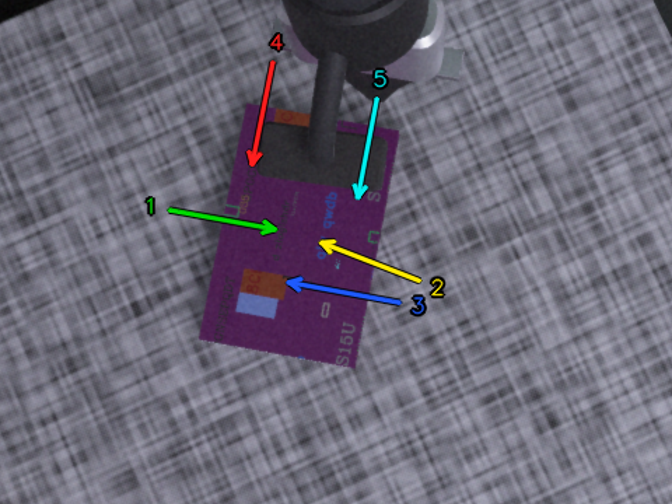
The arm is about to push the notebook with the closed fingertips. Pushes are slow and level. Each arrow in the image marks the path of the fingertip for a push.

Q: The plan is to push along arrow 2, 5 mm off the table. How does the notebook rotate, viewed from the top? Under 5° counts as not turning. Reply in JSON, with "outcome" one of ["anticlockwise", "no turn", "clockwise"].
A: {"outcome": "no turn"}
